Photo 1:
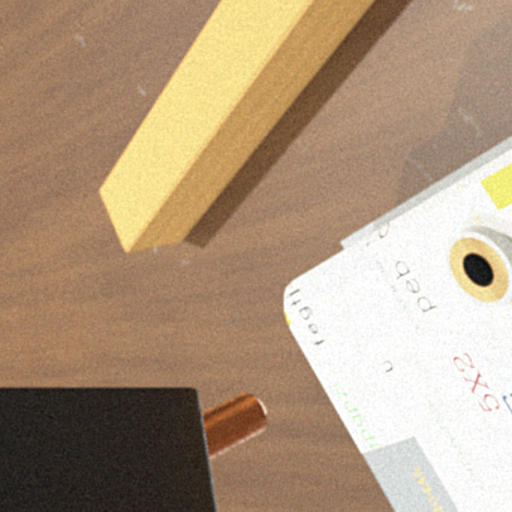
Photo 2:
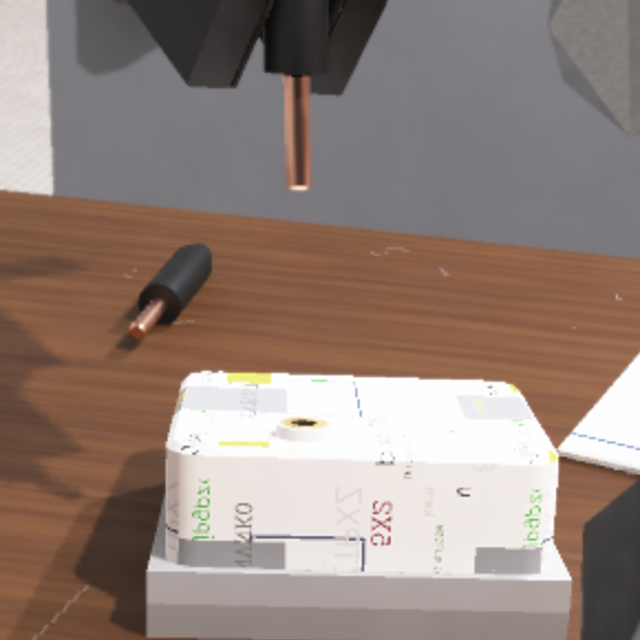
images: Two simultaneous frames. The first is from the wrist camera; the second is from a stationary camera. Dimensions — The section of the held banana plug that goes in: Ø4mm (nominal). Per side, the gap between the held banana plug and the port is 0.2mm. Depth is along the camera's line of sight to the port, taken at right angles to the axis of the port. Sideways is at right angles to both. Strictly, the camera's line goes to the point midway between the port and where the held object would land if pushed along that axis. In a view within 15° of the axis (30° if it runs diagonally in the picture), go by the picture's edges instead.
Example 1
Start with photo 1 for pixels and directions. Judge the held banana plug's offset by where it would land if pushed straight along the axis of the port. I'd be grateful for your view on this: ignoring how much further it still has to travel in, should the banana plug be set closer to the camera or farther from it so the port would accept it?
farther

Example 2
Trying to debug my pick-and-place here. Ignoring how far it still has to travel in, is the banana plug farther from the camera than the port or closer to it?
Closer
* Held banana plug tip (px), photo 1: (256, 410)
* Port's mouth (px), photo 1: (478, 269)
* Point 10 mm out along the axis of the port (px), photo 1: (423, 301)
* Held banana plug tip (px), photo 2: (298, 188)
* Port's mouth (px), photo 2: (304, 423)
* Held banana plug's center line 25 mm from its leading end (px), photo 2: (296, 24)
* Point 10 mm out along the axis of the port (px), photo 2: (306, 363)
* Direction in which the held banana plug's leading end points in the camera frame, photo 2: [-0.01, 0.94, 0.34]
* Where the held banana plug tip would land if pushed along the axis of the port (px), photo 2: (291, 421)
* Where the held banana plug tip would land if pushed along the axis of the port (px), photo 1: (494, 270)
